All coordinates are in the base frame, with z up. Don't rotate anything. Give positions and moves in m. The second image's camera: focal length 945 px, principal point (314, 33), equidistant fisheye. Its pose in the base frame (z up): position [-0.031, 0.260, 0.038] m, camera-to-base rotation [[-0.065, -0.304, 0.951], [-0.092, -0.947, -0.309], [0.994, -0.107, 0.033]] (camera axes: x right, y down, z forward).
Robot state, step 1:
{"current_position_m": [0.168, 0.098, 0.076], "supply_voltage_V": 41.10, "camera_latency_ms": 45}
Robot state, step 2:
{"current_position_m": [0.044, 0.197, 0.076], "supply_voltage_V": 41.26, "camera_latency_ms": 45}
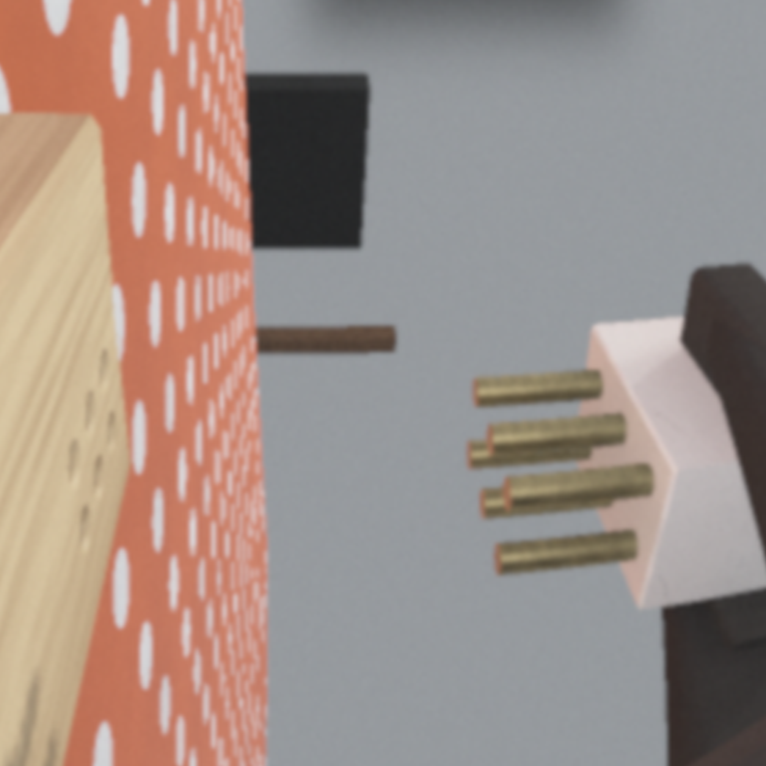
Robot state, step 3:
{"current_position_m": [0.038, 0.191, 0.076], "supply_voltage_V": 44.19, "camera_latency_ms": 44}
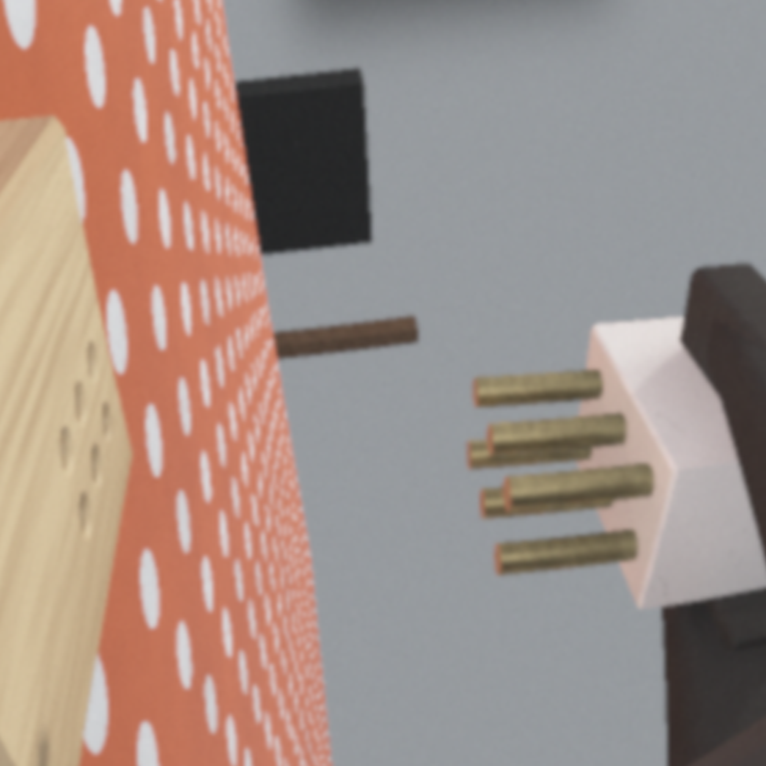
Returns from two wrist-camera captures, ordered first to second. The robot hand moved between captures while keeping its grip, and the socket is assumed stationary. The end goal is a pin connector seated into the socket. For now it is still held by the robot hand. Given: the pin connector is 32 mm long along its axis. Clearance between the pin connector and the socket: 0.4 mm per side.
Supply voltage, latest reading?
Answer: 44.19 V
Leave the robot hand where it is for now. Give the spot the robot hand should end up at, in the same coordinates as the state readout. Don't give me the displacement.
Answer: [0.038, 0.191, 0.076]
